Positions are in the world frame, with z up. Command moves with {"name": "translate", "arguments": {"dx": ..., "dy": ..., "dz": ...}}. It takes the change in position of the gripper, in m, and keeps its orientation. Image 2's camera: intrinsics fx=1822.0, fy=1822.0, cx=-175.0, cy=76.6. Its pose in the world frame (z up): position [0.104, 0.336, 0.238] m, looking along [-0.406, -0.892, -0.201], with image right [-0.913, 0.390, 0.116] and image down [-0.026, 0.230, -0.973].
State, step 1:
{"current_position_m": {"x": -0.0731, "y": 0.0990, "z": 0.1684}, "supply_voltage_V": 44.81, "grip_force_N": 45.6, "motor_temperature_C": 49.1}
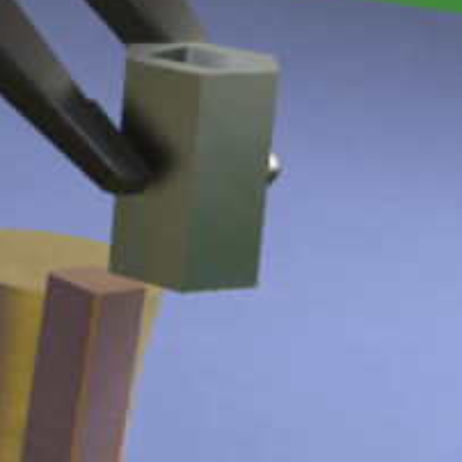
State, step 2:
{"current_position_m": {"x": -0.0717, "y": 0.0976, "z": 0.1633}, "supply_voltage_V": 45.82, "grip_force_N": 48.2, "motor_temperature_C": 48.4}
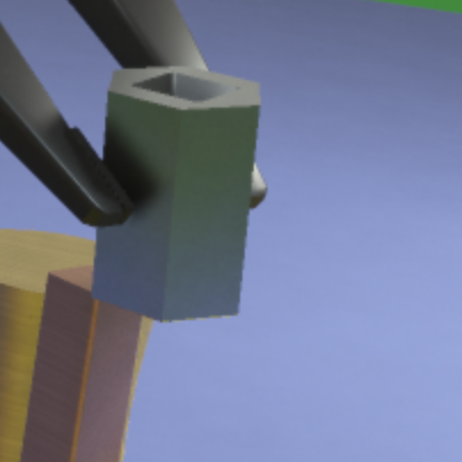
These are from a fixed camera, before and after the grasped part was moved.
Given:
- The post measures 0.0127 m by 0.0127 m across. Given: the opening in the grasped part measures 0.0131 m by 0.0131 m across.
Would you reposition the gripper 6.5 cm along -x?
{"name": "translate", "arguments": {"dx": -0.0650, "dy": 0.0000, "dz": 0.0000}}
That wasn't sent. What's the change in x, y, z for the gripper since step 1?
{"x": 0.0014, "y": -0.0014, "z": -0.0051}
